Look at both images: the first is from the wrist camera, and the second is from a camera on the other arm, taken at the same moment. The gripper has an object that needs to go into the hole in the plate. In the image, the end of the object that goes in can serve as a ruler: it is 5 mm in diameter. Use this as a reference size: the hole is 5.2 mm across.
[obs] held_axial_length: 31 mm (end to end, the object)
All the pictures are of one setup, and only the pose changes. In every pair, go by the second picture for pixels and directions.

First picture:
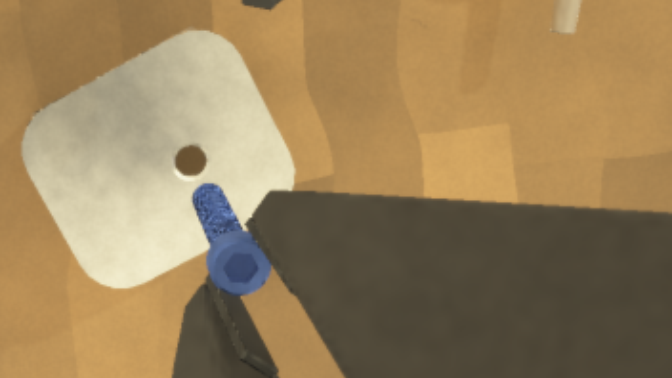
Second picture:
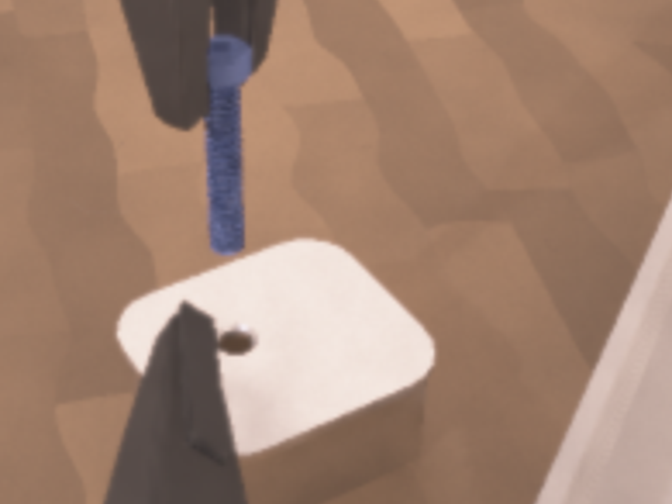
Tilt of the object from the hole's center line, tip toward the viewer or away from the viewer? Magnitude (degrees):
toward, 4.0°
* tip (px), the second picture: (227, 245)
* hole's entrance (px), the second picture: (235, 339)

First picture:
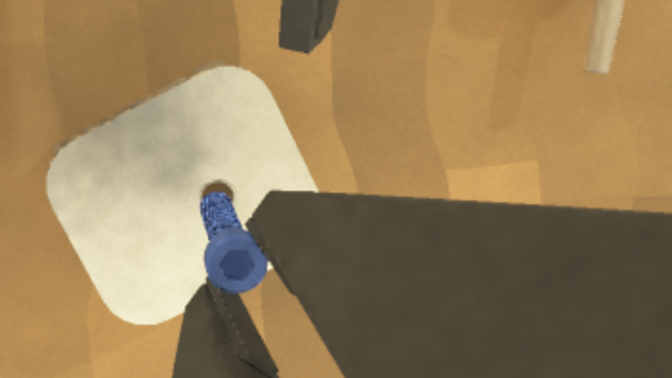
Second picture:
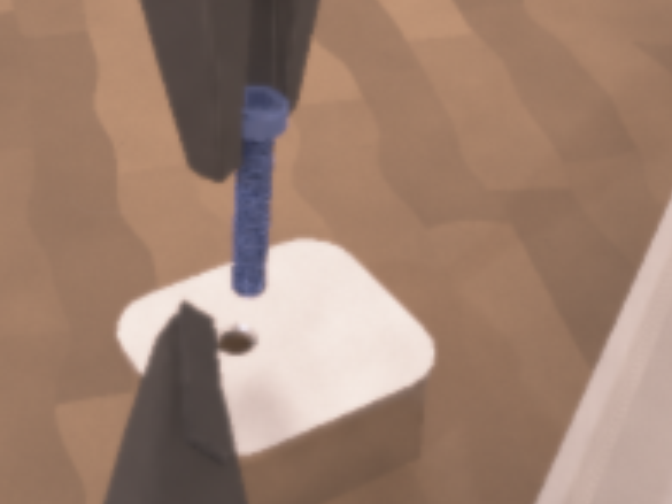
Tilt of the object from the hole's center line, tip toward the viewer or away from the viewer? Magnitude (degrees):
toward, 0.7°
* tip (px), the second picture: (248, 287)
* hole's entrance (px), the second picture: (235, 339)
